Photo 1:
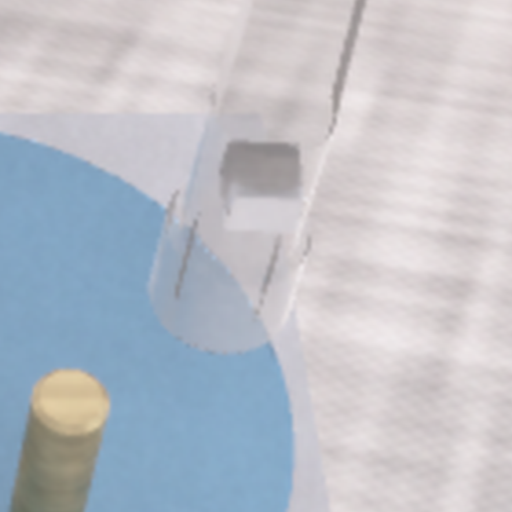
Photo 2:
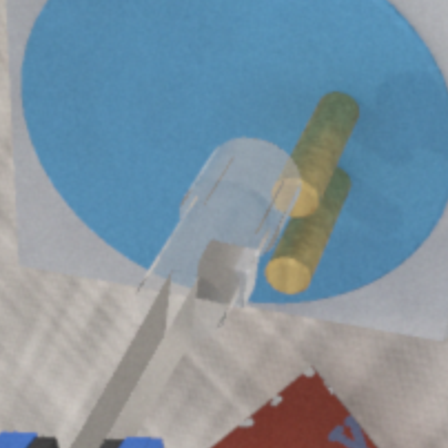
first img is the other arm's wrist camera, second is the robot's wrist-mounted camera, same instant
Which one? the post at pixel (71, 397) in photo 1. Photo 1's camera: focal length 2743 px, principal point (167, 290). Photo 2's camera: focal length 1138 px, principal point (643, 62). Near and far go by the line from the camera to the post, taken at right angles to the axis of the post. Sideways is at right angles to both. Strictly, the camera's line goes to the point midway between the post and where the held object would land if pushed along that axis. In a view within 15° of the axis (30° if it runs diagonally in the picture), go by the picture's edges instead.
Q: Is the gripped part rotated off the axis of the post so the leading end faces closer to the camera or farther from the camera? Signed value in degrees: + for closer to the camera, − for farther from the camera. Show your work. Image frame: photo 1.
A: If it were straight, the gripped part would be seen about 36° from end-on
It's seen about 36° from end-on
Its rear end leans 36 - 36 = 0°
Answer: 0
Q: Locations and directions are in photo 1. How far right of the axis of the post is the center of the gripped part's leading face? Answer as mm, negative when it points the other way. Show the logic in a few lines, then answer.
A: Leading end at (218, 296), post at (71, 397)
Gap along the axis ≈ 10.2 mm
Pushed straight on, it lands at (197, 370)
Its miss has a component of 115.9 px right
Scale that way ≈ 12.75 px/mm
Offset = 115.9 / 12.75 = 9.1 mm
Answer: 9.1
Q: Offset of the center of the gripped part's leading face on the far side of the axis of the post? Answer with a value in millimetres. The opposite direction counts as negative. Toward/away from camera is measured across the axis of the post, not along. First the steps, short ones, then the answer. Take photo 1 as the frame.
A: Photo 1: leading end at (218, 296), post at (71, 397)
Photo 2: leading end at (255, 176), post at (293, 200)
Let g be the gap along the axis, d the offset away from photo 1's camera, and s the offset to the right in photo 1
s ≈ 9.1 mm
In photo 1 it looks 9.9 mm out along the axis: 0.55 g + 0.83 d - 0.03 s = 9.9
In photo 2 it looks -5.2 mm across the axis (right is positive): -1.0 d + 0.02 s = -5.2
Solving: g = 10.4 mm, d = 5.4 mm
Answer: 5.4
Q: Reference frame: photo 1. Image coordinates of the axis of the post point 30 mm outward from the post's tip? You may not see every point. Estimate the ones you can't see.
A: (123, 162)
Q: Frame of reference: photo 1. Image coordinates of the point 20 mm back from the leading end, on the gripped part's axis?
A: (265, 134)
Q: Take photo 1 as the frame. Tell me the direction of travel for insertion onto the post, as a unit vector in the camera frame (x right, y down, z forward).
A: [-0.15, 0.57, 0.81]
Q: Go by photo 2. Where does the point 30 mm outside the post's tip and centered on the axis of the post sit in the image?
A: (212, 364)
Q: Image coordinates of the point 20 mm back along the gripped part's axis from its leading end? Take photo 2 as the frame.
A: (192, 285)
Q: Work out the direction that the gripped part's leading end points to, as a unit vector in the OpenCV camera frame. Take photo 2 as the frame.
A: [0.01, -0.47, 0.88]
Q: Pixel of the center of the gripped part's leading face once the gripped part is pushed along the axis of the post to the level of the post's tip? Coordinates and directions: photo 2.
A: (281, 130)
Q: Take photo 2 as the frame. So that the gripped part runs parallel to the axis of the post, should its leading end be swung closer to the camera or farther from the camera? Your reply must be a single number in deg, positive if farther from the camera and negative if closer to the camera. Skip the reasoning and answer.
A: 0
